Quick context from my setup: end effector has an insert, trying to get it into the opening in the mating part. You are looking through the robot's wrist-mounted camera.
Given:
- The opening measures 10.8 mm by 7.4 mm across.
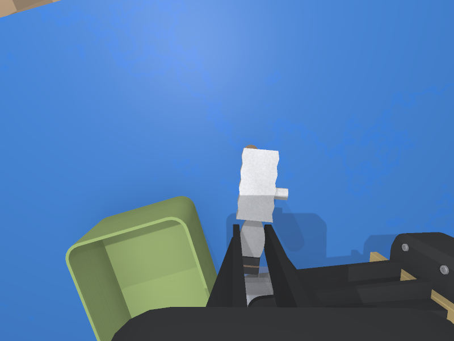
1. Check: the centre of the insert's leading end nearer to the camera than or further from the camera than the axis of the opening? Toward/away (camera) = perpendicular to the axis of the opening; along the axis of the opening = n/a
nearer
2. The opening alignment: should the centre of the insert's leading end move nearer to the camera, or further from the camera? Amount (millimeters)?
further, 9.6 mm
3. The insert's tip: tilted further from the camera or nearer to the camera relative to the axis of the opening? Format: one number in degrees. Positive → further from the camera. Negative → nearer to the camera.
-5
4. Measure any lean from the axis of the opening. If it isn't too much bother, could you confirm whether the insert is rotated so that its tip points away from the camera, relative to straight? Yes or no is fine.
No
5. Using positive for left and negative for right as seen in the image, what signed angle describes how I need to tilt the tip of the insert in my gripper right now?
-5°
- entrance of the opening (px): (249, 274)
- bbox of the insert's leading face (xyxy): [239, 268, 258, 275]
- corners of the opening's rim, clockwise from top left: (239, 271), (258, 271), (259, 277), (240, 277)
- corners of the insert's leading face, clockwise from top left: (239, 268), (257, 270), (258, 275), (239, 273)
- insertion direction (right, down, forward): [0.00, 0.99, 0.16]
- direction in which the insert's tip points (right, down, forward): [-0.09, 0.99, 0.08]
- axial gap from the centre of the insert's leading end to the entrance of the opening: 6.1 mm
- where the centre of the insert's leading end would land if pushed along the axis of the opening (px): (248, 282)
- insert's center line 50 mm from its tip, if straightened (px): (249, 181)
